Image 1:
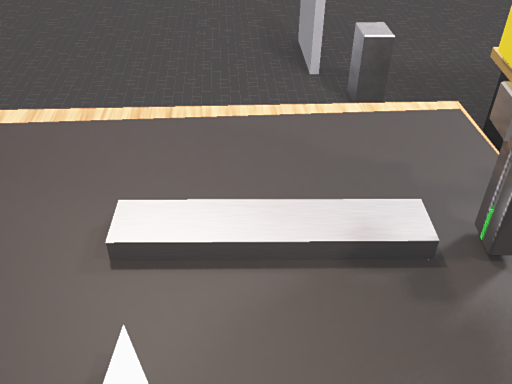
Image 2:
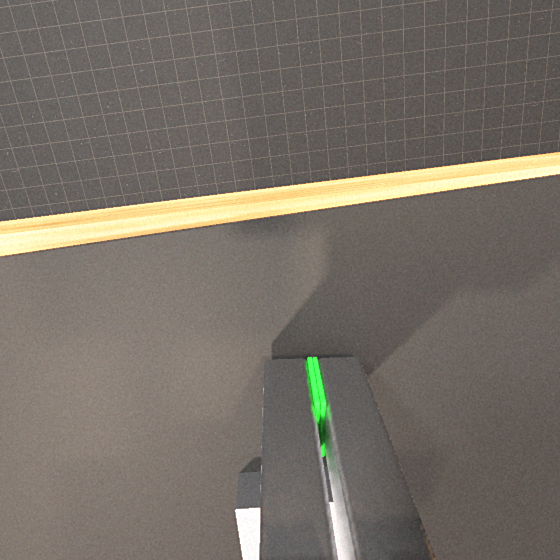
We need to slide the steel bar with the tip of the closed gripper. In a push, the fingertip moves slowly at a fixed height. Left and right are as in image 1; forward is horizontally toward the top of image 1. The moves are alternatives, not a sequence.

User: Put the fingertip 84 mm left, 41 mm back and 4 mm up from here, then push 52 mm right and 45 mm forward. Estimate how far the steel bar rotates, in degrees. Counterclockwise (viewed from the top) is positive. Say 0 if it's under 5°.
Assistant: 13

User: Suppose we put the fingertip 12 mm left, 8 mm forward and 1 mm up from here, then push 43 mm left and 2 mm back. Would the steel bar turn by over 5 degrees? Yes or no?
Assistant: No

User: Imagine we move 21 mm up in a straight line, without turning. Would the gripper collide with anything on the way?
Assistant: No

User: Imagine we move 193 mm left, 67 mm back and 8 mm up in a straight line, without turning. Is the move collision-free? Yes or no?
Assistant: No
